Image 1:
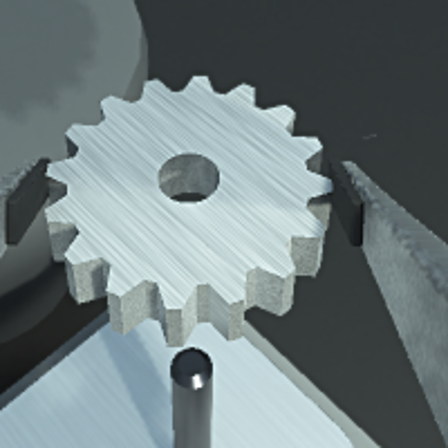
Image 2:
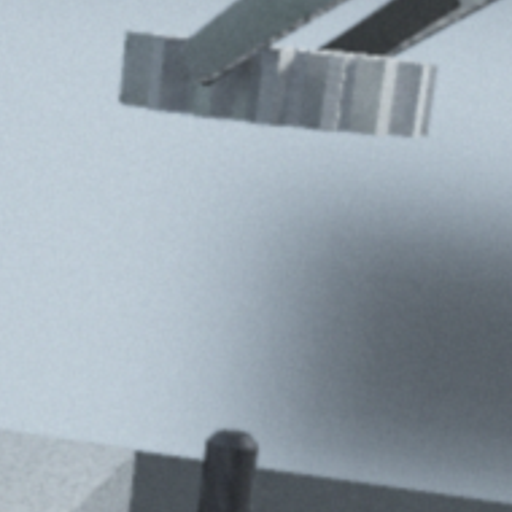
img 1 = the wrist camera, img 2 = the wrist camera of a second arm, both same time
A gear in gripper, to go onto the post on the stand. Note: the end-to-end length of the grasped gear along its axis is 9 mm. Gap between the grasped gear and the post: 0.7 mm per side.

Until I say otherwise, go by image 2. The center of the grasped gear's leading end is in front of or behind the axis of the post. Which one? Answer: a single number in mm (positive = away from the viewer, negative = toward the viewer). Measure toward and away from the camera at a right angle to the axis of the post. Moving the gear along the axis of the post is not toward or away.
0

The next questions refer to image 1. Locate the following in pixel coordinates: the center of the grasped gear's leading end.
(189, 216)

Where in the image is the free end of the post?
(191, 363)

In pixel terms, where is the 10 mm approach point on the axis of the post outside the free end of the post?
(191, 334)

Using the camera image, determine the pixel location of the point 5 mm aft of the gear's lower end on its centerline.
(189, 195)

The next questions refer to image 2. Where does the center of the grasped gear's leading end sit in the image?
(272, 119)

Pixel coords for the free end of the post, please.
(233, 432)

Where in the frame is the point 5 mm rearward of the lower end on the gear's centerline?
(277, 80)

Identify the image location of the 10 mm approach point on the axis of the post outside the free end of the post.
(242, 363)

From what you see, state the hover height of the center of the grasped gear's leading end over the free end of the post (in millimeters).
43 mm

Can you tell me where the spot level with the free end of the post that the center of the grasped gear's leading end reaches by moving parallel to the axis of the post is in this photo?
(232, 432)

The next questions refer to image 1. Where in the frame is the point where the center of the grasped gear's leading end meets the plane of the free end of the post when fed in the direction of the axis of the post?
(191, 362)
